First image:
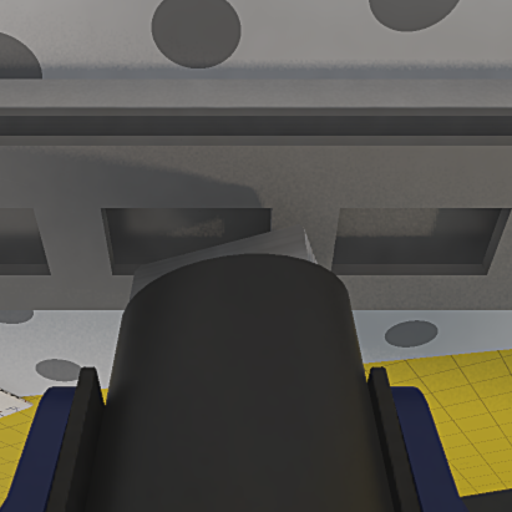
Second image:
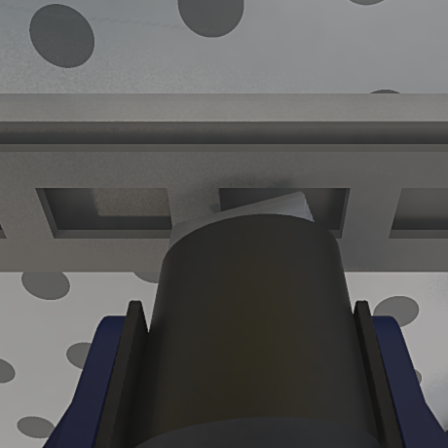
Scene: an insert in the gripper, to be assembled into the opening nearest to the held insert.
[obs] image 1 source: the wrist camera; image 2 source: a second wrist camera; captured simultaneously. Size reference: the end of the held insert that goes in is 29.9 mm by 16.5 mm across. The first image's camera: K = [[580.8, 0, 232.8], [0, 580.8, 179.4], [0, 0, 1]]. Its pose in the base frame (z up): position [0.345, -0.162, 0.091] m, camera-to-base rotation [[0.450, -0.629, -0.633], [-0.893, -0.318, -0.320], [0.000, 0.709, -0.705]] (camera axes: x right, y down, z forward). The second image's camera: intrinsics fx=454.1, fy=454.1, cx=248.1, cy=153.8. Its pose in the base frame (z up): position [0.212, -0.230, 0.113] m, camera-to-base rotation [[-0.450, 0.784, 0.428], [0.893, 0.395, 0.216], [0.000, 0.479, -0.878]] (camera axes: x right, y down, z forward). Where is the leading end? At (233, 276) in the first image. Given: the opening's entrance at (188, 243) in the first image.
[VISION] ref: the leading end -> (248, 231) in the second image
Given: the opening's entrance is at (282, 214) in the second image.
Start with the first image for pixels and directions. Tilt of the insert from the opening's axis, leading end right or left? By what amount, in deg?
0.1° left

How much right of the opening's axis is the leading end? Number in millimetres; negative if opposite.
8.3

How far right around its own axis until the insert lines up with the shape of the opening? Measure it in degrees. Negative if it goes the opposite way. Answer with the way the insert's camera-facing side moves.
19.6

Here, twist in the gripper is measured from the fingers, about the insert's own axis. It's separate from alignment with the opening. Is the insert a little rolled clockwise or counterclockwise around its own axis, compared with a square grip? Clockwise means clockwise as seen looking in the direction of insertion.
counterclockwise

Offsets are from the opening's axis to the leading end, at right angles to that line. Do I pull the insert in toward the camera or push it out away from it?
Pull it in toward the camera, 1.0 mm.

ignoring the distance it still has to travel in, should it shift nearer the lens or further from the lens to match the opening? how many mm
nearer the lens, 1.0 mm

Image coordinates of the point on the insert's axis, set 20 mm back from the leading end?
(233, 374)

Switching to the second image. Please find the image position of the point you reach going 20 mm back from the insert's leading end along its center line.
(248, 308)

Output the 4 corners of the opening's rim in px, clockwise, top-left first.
(218, 187), (350, 187), (341, 238), (221, 238)

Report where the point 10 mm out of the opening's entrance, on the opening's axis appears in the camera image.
(285, 246)

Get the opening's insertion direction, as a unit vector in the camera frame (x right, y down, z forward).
[0.00, -0.60, 0.80]

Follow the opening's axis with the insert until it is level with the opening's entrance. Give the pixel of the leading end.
(248, 210)

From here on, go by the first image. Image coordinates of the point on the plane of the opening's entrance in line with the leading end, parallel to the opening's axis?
(233, 248)
